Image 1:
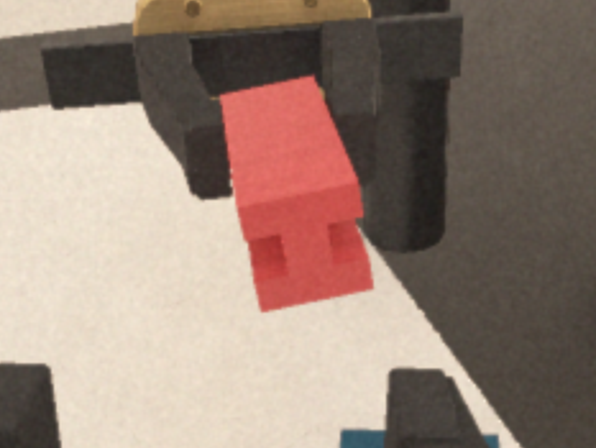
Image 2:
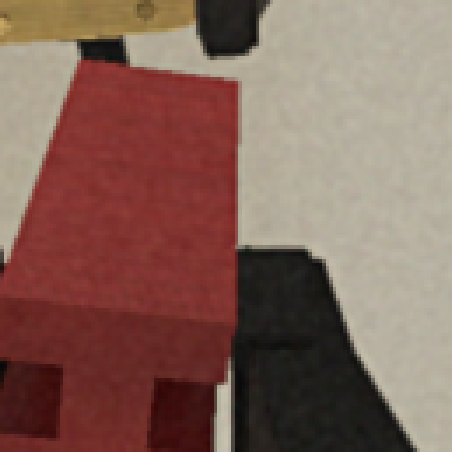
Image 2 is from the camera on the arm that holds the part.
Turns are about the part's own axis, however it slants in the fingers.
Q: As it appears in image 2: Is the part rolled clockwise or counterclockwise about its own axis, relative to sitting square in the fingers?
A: clockwise
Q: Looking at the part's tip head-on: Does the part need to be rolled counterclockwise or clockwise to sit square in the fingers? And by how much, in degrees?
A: 7° clockwise
